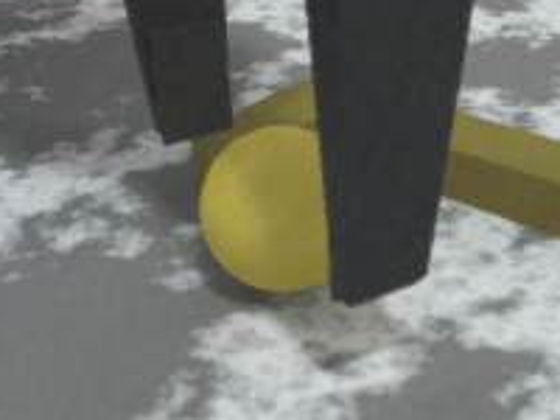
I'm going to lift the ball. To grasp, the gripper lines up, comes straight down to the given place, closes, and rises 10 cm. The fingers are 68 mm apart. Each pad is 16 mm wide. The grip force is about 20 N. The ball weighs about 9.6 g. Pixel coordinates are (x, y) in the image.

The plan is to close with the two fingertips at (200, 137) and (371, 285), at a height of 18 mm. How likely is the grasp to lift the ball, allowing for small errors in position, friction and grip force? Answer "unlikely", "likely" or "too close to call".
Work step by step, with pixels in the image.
Way in: clear.
The fingers overlap it by 13 mm from their tips.
Width at the pads: 29 mm
Once gripped, the pads press on it about 10° from head-on.
Weight: about 9.6 g
Center of mass: (282, 209), 2 mm horizontally from the middle of where it's gripped
The pads can hold that.
Answer: likely
